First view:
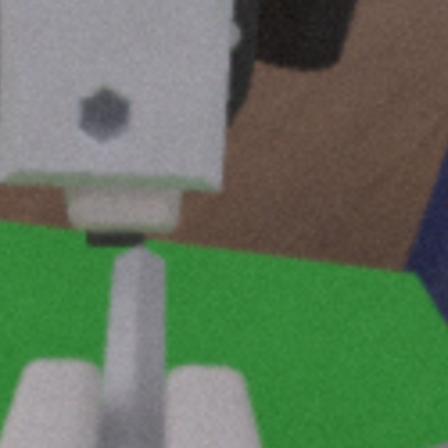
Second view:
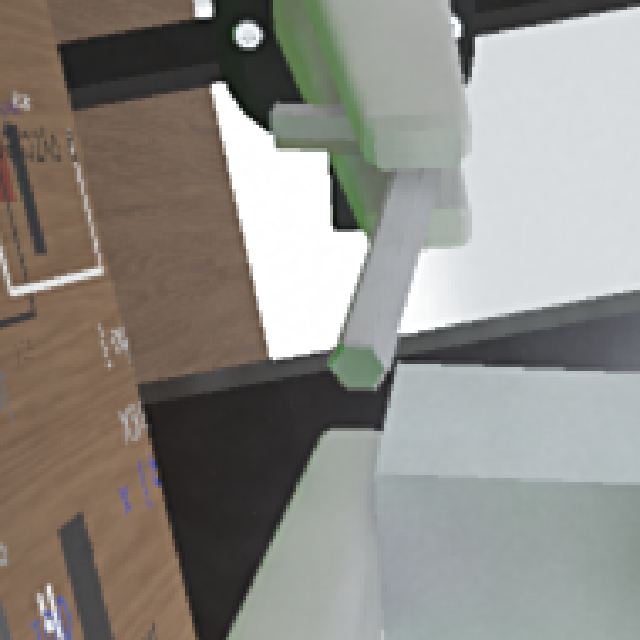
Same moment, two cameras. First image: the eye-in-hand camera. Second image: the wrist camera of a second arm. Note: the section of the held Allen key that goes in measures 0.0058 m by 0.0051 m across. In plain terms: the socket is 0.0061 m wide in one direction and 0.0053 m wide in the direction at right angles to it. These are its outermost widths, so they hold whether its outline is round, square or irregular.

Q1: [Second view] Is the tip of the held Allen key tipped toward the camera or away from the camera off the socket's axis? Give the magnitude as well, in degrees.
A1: toward, 1°
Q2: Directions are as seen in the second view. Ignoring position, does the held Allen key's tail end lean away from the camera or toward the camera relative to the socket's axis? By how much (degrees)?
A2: away, 1°
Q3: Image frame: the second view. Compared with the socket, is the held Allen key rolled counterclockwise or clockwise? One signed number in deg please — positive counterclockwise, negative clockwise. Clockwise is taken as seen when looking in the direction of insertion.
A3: 0
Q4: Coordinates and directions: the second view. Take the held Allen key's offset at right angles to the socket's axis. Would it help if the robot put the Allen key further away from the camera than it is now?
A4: Yes
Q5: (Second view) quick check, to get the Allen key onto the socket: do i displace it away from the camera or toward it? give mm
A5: away from the camera, 2 mm
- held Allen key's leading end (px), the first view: [138, 271]
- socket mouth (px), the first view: [104, 117]
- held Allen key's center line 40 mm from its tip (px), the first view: [131, 434]
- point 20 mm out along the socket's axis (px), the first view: [102, 170]
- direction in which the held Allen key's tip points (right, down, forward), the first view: [0.03, -0.36, 0.93]
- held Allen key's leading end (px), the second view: [358, 368]
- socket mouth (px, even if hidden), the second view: [499, 474]
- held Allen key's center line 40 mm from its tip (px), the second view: [413, 182]
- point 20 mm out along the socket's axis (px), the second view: [511, 350]
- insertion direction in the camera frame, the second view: [-0.02, 0.57, -0.82]
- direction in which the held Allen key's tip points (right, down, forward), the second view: [-0.04, 0.55, -0.83]
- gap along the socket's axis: 10 mm
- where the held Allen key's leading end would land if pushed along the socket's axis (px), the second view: [342, 430]
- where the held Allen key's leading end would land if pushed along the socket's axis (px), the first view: [138, 240]
